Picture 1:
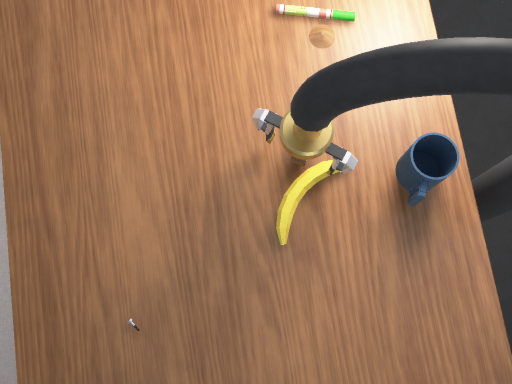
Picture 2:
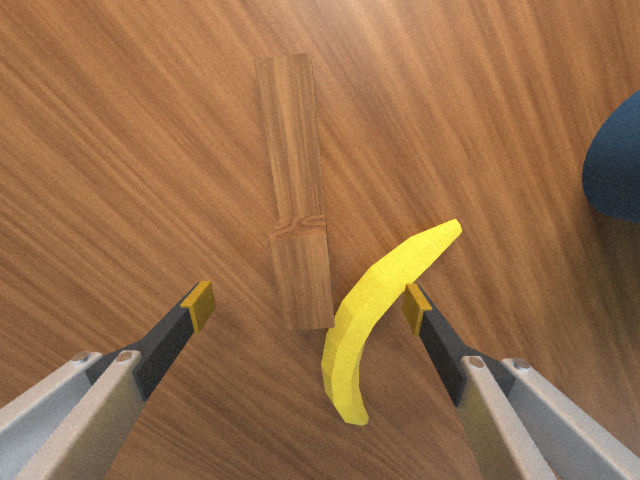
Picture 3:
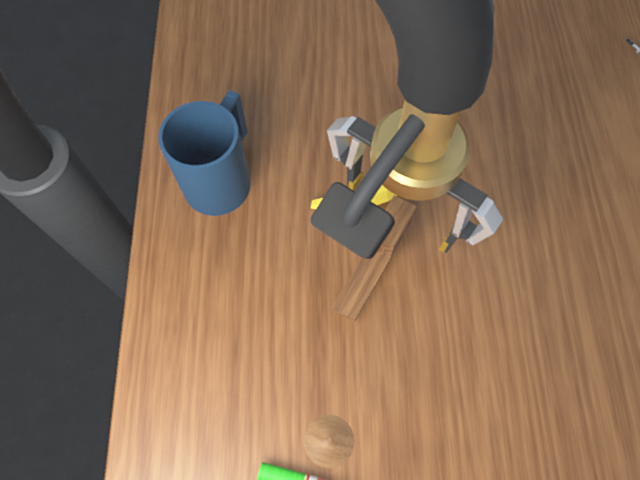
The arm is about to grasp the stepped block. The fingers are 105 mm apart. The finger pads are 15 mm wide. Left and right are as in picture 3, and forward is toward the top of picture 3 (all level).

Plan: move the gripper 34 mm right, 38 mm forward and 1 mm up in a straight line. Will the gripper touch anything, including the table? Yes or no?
No
